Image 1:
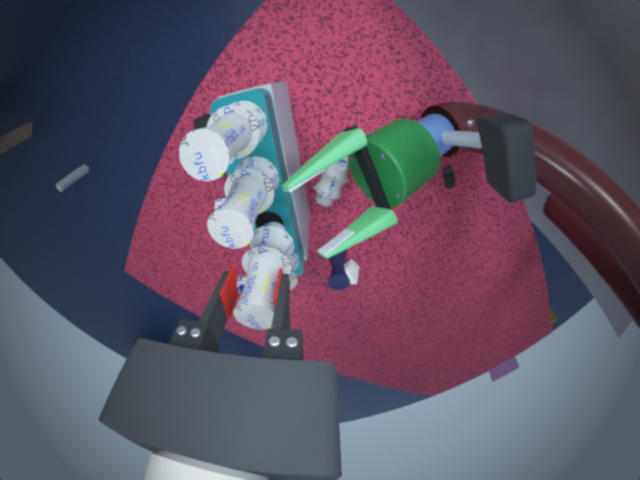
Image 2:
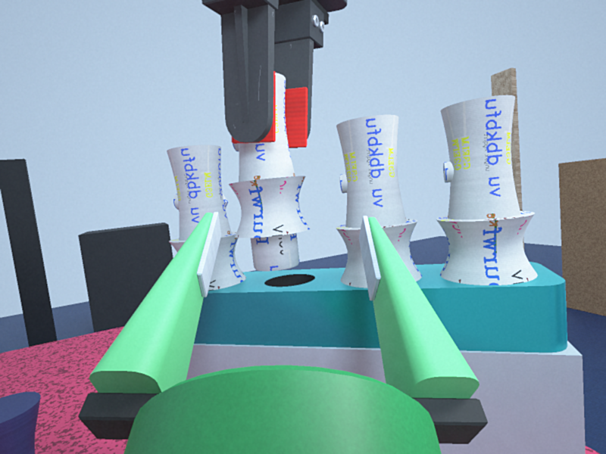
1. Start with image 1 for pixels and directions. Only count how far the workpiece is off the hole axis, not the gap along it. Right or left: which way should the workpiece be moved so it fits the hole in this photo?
left
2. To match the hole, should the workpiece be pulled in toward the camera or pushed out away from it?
Pulled in
